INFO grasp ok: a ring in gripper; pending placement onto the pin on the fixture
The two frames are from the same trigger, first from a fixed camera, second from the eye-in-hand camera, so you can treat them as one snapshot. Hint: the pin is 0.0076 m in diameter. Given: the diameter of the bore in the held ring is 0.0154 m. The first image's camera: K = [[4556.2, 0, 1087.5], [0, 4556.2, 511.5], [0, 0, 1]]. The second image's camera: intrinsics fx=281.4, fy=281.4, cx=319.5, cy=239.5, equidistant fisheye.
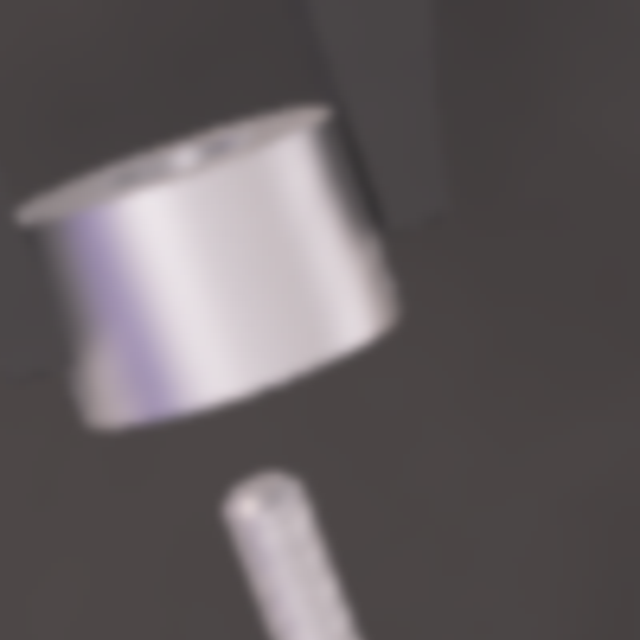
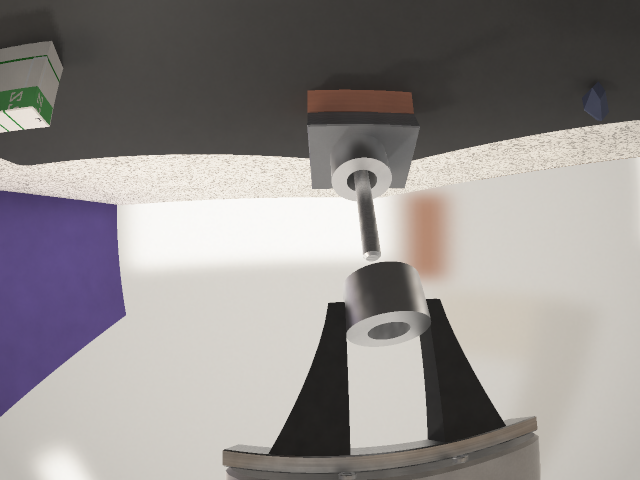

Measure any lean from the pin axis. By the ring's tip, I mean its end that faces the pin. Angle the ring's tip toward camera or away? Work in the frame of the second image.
toward
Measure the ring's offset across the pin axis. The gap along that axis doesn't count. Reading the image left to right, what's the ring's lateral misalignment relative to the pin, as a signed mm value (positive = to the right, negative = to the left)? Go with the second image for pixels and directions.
+2.3 mm
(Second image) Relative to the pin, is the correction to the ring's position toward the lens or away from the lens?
Toward the lens
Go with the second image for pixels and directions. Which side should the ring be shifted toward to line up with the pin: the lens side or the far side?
the lens side
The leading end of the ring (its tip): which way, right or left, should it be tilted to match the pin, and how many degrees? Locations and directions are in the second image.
Right, 3°
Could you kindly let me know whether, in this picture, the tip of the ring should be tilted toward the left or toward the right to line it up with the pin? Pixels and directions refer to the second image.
The tip should be tilted toward the right.
